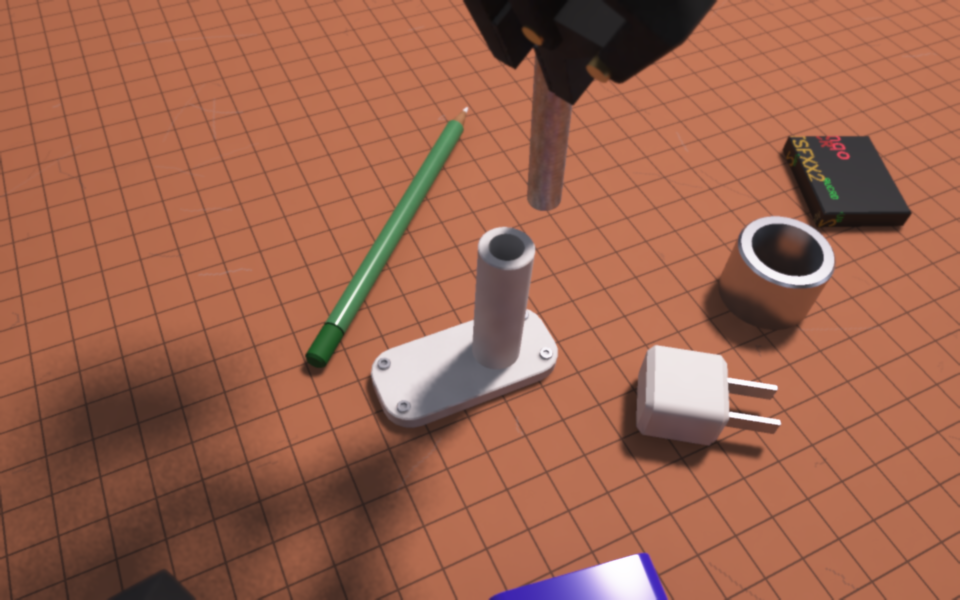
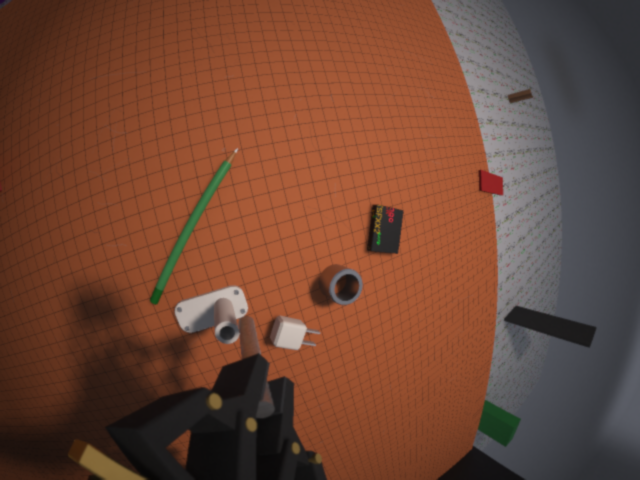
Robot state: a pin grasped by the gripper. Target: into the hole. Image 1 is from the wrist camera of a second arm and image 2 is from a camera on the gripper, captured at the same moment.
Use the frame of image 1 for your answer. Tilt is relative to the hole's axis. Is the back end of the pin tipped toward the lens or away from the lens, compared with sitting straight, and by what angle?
Toward the lens, 6°

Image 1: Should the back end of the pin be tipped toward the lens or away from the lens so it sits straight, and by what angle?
Away from the lens, 6°

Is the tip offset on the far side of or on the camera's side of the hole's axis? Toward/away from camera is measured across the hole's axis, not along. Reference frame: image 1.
far side

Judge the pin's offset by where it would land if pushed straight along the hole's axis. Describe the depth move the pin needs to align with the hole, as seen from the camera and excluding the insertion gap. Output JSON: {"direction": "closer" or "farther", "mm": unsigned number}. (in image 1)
{"direction": "closer", "mm": 13.2}

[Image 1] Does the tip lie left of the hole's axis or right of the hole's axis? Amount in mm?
right, 8.8 mm

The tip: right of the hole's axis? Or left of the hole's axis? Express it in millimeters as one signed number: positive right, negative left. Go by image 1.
8.8

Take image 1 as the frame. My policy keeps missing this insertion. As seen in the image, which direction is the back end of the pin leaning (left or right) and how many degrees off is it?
Left, 3 degrees

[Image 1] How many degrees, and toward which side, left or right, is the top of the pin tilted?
3 degrees, left
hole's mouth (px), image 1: (506, 247)
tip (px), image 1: (544, 197)
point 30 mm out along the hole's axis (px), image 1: (514, 168)
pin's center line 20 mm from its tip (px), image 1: (548, 148)
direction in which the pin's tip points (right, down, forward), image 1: [0.03, 0.53, 0.85]
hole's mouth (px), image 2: (227, 333)
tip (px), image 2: (246, 322)
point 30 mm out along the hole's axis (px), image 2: (230, 356)
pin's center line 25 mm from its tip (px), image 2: (249, 344)
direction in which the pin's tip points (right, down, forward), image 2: [-0.32, -0.17, 0.93]
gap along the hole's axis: 8.2 mm
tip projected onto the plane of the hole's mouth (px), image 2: (244, 317)
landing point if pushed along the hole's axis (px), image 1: (541, 217)
